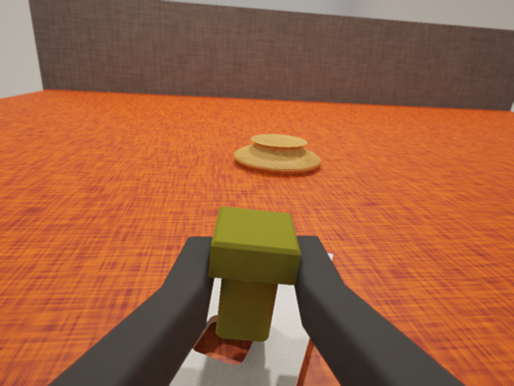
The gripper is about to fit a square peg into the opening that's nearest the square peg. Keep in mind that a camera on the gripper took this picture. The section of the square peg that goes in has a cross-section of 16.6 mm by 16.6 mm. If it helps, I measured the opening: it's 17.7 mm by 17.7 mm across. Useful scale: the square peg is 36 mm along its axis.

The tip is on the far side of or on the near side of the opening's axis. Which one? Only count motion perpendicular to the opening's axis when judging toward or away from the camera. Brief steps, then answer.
Tip at (242, 321), opening at (225, 337)
Gap along the axis ≈ 5.4 mm
Pushed straight in, it lands at (242, 334)
Its miss has a component of 3.2 px to the far side
Scale that way ≈ 2.31 px/mm
Offset = 3.2 / 2.31 = 1.4 mm
Final answer: far side
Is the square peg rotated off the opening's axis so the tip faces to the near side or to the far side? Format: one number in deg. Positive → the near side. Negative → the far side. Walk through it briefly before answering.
If it were straight, the square peg would be seen about 48° from end-on
It's seen about 47° from end-on
Its top leans 48 - 47 = 1° to the near side, so its tip points to the far side
Final answer: -1
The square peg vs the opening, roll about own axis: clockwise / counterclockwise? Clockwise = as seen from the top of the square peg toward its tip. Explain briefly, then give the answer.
Across its tip, its midline runs from (219, 319) to (265, 324)
Matched to the opening, that would run from (222, 314) to (264, 330)
So it's rolled about 21° counterclockwise
Final answer: counterclockwise
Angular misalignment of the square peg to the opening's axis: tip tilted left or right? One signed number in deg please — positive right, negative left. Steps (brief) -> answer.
Tip at (242, 321)
30 mm back along its center line: (253, 242)
If it were straight, that would be at (247, 241)
The difference has a component of 6.8 px right
At about 3.41 px/mm, that's 6.8 / 3.41 = 2.0 mm
Its top leans asin(2.0 / 30) = 4° that way, so its tip points left
Final answer: -4
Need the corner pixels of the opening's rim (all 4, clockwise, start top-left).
(213, 312), (260, 327), (240, 367), (187, 348)
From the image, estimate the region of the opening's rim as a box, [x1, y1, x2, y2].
[187, 312, 260, 367]
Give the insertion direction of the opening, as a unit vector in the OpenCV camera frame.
[-0.06, 0.93, 0.36]
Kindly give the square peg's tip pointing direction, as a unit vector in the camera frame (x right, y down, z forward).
[-0.12, 0.92, 0.38]
